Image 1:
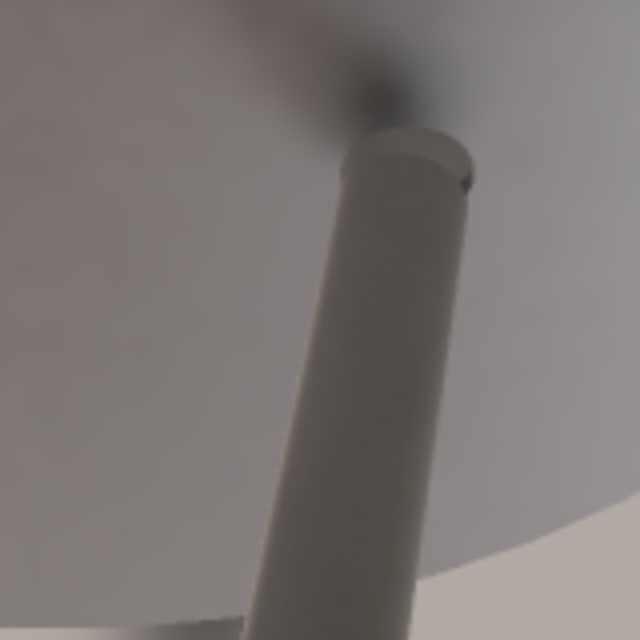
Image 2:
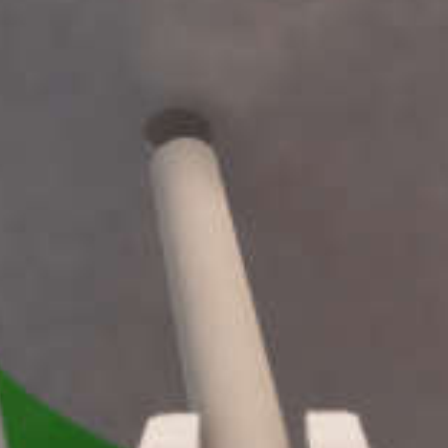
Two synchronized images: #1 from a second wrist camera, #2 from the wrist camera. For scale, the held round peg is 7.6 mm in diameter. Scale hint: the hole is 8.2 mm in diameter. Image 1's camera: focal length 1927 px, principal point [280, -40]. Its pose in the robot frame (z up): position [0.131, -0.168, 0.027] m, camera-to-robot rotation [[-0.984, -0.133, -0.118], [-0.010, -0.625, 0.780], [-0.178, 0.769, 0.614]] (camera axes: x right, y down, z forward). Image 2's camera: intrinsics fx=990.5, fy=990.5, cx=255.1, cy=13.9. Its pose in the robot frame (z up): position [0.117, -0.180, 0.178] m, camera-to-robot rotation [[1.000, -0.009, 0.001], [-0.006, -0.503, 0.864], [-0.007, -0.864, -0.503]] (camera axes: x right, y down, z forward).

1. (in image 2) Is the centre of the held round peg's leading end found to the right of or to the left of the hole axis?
Right

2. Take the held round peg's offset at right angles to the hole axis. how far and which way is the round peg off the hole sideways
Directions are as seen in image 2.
0.7 mm right

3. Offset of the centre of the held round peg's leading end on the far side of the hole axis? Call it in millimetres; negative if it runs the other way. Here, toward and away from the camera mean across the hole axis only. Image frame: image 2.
1.3

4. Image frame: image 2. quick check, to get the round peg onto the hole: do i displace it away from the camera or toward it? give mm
toward the camera, 1.3 mm

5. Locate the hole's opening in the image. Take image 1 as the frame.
[407, 175]

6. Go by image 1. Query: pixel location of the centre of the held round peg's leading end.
[404, 195]

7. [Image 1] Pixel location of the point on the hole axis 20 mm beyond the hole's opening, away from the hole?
[427, 448]

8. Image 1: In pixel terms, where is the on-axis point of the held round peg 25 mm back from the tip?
[342, 545]

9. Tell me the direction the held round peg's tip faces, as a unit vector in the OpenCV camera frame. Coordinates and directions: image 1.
[0.17, -0.58, 0.79]

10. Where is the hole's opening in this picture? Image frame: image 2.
[178, 136]

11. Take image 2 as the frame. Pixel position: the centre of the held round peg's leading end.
[182, 160]

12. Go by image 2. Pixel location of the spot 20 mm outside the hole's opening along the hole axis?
[167, 257]

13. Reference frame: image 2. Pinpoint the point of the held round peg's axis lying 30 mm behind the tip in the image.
[225, 368]

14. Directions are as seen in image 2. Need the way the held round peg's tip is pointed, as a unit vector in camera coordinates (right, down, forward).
[-0.19, -0.50, 0.84]

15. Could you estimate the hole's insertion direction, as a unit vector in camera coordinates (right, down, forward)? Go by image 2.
[-0.01, -0.50, 0.86]

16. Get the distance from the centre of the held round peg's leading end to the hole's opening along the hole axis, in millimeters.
3.0 mm

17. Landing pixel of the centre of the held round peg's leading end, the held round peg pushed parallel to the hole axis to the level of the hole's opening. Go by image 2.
[183, 144]

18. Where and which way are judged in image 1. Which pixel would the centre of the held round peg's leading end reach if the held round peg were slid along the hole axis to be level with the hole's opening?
[402, 159]

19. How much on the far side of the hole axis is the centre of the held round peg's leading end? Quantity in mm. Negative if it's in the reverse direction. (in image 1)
-1.4

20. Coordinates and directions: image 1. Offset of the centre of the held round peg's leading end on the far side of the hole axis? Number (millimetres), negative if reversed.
-1.4

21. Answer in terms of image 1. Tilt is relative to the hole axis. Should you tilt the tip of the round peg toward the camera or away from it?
toward

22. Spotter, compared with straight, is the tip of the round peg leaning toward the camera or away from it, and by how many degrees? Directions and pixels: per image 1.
Away from the camera, 3°
